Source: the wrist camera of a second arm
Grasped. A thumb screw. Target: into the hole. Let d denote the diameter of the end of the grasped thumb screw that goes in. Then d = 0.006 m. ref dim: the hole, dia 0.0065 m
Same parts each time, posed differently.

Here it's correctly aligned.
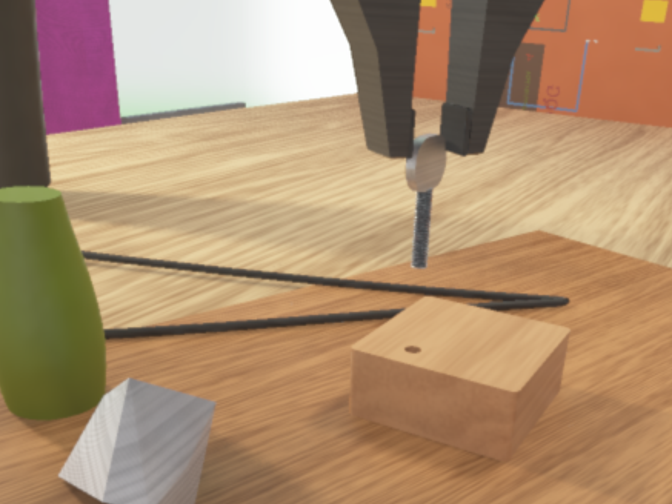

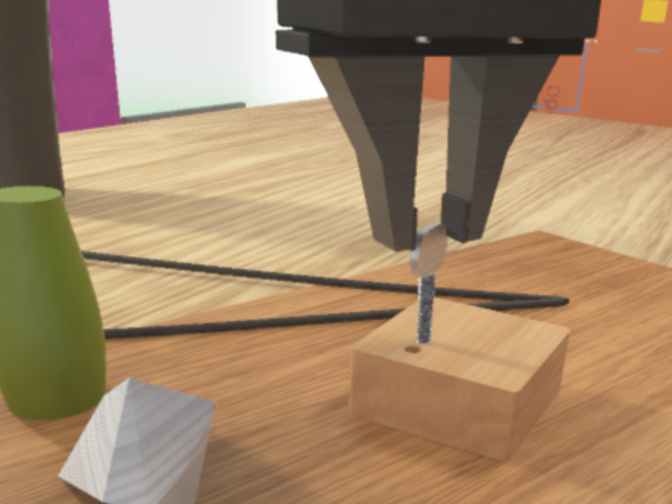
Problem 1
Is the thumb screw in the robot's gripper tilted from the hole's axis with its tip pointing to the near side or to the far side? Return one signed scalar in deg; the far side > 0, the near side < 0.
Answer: 1

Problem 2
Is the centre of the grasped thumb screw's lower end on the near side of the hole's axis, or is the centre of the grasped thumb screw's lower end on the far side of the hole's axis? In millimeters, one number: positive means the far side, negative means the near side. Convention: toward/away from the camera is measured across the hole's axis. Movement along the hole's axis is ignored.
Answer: 8
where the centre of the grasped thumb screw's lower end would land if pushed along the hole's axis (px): (423, 341)
